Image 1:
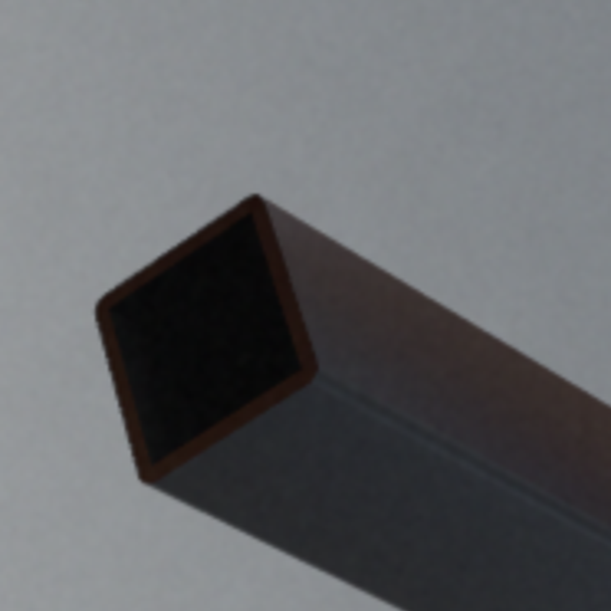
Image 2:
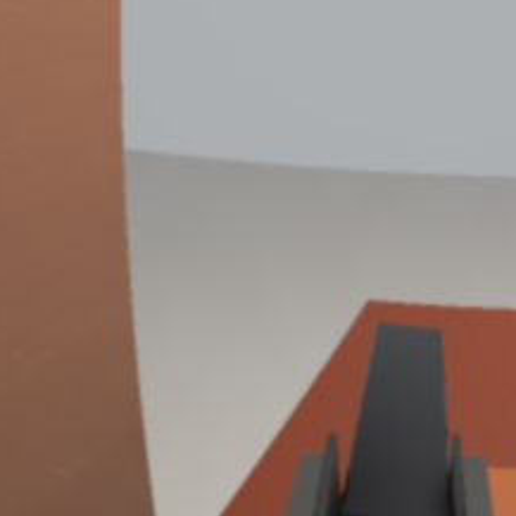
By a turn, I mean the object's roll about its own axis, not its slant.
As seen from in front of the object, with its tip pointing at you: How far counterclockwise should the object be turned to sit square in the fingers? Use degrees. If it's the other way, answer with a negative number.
-7
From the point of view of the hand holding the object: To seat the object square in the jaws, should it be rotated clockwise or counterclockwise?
Counterclockwise
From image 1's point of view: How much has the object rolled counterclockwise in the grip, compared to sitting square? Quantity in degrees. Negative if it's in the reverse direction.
7
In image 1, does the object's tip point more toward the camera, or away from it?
Toward
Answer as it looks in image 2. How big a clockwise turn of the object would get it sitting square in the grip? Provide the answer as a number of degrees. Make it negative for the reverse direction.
-7
